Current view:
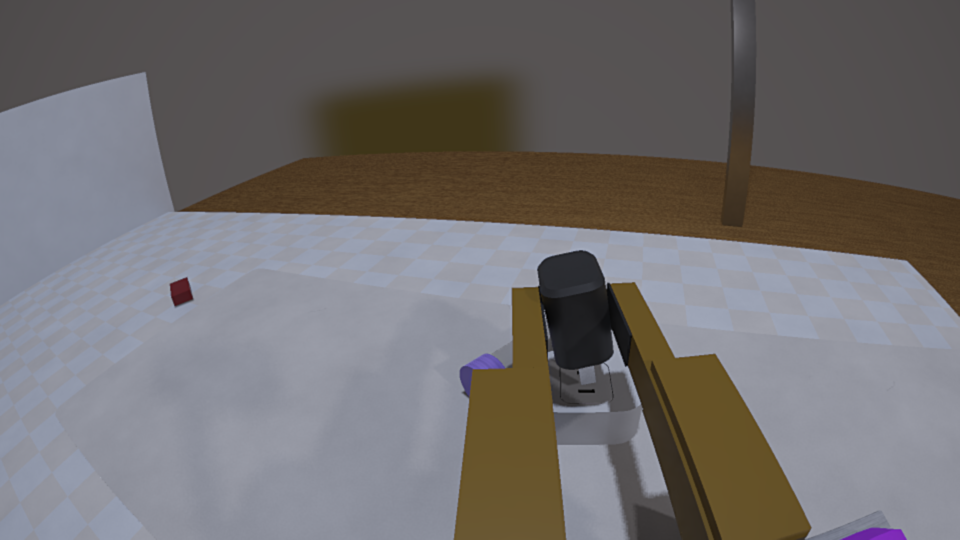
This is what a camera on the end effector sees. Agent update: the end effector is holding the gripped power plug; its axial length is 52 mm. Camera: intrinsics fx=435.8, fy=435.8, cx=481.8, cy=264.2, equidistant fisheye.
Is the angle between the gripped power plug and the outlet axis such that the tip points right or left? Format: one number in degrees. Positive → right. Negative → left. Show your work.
Tip at [586, 373]
50 mm back along its center line: [569, 273]
If it were straight, that would be at [593, 270]
The difference has a component of 23.6 px left
At about 2.65 px/mm, that's 23.6 / 2.65 = 8.9 mm
Its rear end leans asin(8.9 / 50) = 10° that way, so its tip points right
Answer: 10

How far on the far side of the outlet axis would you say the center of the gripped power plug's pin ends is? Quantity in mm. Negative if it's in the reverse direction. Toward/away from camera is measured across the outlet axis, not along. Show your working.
Tip at [586, 373], outlet at [585, 381]
Gap along the axis ≈ 5.5 mm
Pushed straight in, it lands at [585, 383]
Its miss has a component of 1.4 px closer to the camera
Scale that way ≈ 1.48 px/mm
Offset = 1.4 / 1.48 = 0.9 mm
Answer: -0.9

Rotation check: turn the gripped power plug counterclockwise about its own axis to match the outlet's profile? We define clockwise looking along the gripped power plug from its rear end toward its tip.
no

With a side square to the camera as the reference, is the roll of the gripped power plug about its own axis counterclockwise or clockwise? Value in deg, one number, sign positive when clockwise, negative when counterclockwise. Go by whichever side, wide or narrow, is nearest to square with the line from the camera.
-3

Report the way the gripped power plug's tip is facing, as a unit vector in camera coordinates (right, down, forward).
[0.25, 0.88, 0.41]

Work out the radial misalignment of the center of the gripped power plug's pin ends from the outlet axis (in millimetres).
1.0 mm
